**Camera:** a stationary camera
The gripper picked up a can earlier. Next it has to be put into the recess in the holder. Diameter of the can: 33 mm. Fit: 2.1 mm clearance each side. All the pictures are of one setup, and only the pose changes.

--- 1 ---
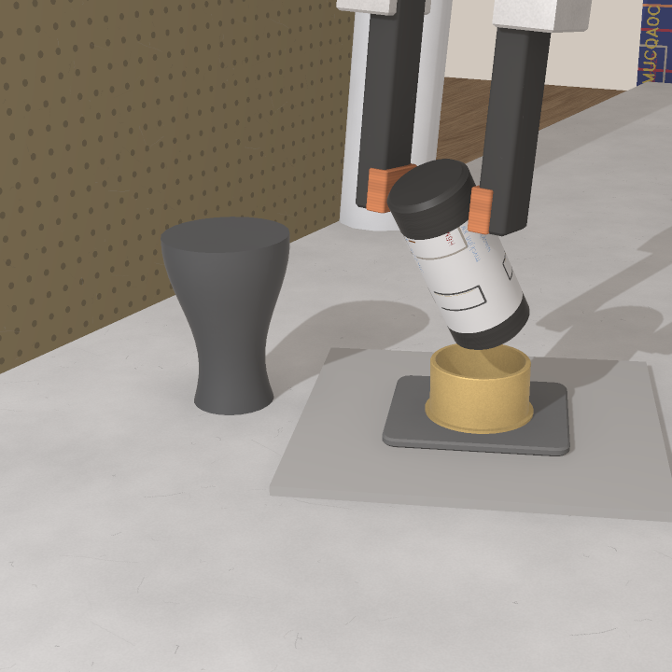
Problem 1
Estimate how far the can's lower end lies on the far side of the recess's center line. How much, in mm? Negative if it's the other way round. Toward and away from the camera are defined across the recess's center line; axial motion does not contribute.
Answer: -1

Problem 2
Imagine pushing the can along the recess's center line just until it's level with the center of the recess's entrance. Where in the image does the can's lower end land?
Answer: [491, 360]

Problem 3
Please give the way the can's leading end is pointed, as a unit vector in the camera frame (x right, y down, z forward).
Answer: [0.42, 0.74, 0.53]

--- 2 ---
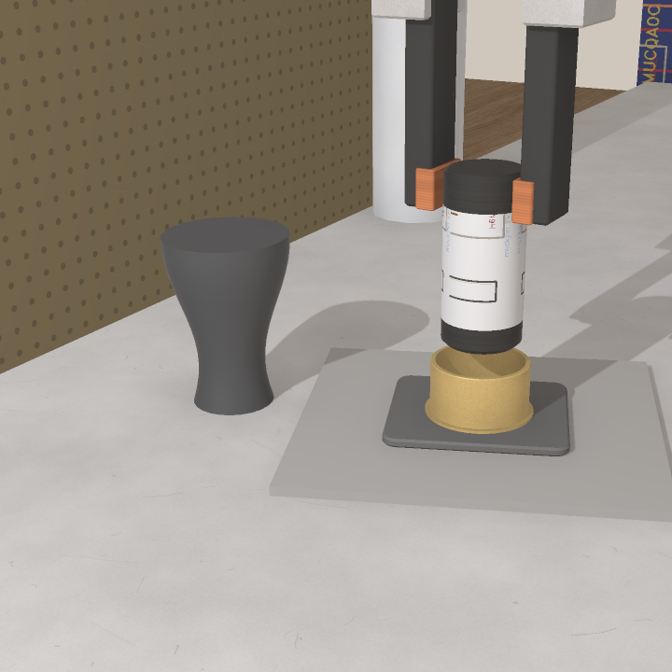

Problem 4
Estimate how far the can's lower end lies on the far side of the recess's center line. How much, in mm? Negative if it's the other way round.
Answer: 0

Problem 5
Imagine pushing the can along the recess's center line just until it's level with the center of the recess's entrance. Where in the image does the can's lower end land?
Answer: [480, 359]

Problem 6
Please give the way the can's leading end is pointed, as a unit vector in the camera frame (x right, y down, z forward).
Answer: [0.02, 0.93, 0.36]
